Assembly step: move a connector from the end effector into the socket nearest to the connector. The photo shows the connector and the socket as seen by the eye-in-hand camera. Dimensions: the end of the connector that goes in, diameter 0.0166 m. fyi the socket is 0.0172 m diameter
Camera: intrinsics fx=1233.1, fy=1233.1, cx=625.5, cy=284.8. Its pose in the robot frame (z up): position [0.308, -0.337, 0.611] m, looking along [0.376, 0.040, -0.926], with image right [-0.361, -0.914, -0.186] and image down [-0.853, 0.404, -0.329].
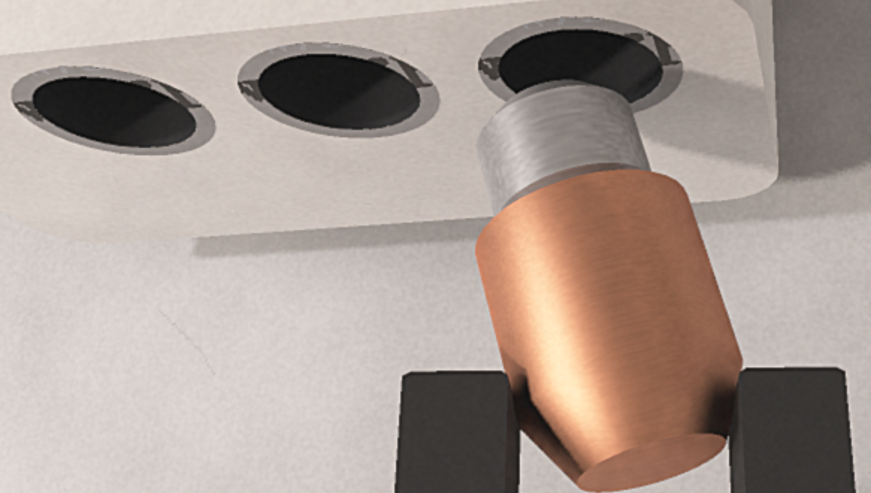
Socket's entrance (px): (580, 72)
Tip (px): (548, 113)
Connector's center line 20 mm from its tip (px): (598, 282)
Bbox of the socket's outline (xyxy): [498, 28, 663, 110]
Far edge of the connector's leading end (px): (550, 142)
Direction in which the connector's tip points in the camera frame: [-0.27, -0.88, 0.39]
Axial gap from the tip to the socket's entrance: 0.43 cm
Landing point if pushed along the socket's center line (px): (550, 76)
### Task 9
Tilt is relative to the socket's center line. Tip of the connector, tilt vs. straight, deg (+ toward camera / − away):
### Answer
-5°
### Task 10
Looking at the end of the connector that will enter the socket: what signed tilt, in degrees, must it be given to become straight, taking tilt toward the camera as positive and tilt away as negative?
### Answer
5°
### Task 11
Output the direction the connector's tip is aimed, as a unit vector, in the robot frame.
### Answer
[1.00, -0.10, -0.02]
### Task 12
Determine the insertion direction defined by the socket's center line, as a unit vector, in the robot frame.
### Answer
[0.93, -0.37, 0.00]
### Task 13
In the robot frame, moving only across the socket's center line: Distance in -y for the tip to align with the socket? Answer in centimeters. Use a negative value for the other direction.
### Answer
0.32
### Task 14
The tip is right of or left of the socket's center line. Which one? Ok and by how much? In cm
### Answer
Left, 0.32 cm
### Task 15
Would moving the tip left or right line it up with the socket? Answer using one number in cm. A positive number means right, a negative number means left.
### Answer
0.32
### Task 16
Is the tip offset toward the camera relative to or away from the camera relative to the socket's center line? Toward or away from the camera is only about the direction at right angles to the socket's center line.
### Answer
Away
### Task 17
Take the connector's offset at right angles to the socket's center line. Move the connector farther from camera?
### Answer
No
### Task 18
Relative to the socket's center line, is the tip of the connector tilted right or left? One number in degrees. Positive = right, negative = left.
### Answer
-15
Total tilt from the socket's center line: 16°
